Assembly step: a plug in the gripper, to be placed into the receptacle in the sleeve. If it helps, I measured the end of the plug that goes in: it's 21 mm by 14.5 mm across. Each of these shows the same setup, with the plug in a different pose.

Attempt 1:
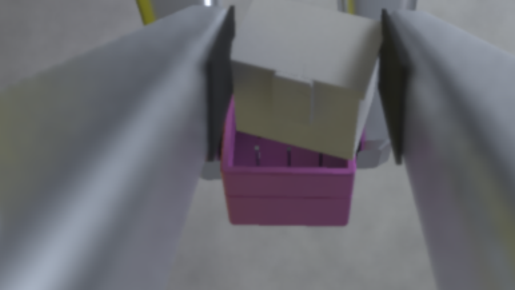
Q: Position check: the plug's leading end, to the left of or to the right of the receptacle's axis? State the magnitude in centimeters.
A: right, 0.31 cm

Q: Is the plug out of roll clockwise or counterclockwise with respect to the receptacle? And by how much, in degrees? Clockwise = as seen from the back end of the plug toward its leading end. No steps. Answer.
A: clockwise, 16°

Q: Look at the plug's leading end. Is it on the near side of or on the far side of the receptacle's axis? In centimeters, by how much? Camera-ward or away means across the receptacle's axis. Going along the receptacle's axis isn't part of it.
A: near side, 0.09 cm

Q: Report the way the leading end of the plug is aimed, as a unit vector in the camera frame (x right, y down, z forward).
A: [-0.04, 0.66, 0.75]

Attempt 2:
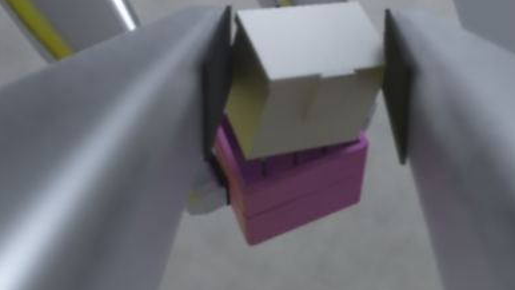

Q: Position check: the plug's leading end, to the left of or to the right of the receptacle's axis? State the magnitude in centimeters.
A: left, 0.02 cm

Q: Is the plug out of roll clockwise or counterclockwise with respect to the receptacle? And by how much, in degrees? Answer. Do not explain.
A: clockwise, 1°

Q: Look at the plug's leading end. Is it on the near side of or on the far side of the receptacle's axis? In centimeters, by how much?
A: near side, 0.01 cm

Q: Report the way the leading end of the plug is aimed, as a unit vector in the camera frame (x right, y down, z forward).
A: [-0.28, 0.71, 0.64]

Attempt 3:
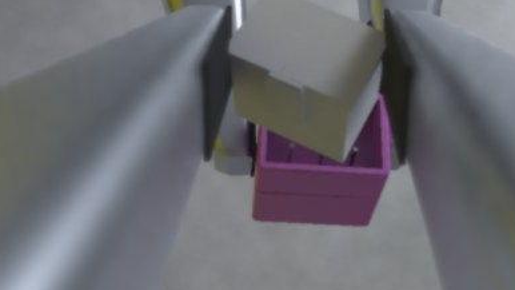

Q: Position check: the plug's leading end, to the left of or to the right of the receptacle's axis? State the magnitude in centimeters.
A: left, 0.40 cm

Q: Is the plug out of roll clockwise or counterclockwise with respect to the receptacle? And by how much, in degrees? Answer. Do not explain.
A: clockwise, 26°

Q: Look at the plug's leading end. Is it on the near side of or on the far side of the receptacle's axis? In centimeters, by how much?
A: near side, 0.13 cm

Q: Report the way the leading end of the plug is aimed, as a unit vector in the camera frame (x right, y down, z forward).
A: [-0.04, 0.59, 0.81]

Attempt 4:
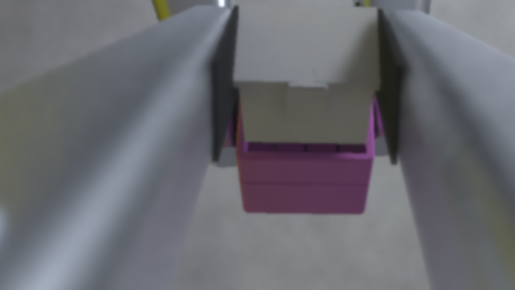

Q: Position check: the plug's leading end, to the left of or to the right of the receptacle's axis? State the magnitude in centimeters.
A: 0.00 cm

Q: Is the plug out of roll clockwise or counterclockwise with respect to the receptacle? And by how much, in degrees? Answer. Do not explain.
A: 0°

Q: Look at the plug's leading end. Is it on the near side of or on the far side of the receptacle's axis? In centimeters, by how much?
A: 0.00 cm

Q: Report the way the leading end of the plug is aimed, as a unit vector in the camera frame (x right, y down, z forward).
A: [-0.04, 0.59, 0.81]

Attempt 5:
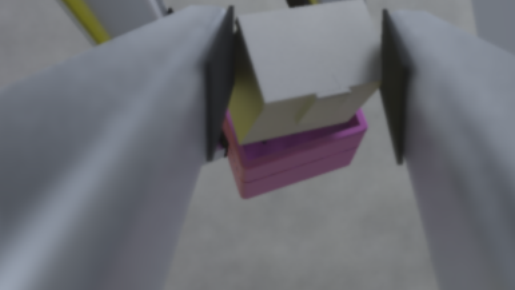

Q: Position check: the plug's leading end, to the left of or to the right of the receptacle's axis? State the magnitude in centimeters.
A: left, 0.19 cm

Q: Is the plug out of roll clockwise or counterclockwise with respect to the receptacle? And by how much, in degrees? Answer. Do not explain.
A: clockwise, 1°

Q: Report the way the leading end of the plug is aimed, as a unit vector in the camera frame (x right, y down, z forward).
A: [-0.33, 0.45, 0.83]

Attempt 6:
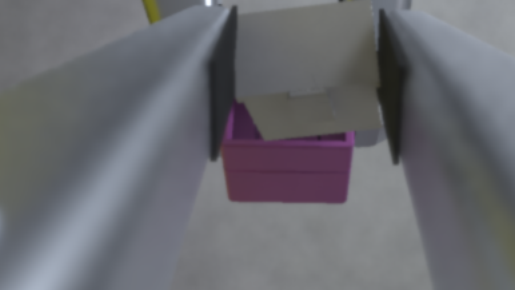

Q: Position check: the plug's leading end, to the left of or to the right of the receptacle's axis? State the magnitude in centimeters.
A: right, 0.60 cm

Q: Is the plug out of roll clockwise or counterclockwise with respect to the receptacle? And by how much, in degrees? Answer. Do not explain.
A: counterclockwise, 3°

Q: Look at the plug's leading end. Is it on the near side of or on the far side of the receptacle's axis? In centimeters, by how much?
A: near side, 0.17 cm

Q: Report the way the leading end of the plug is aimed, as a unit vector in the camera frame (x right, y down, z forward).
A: [0.12, 0.46, 0.88]

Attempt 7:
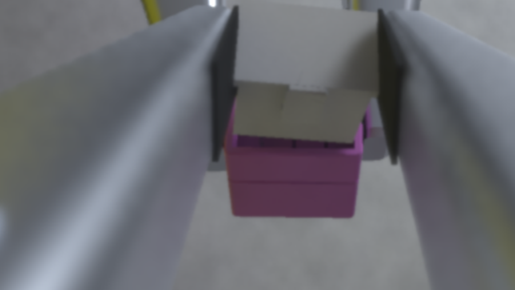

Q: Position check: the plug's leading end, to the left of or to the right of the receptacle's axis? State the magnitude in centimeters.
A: 0.00 cm

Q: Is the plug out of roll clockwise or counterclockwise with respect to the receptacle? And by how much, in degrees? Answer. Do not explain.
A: 0°

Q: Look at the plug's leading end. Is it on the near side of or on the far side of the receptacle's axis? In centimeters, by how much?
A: far side, 0.01 cm

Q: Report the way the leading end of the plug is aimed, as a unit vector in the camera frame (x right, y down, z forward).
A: [-0.16, 0.52, 0.84]
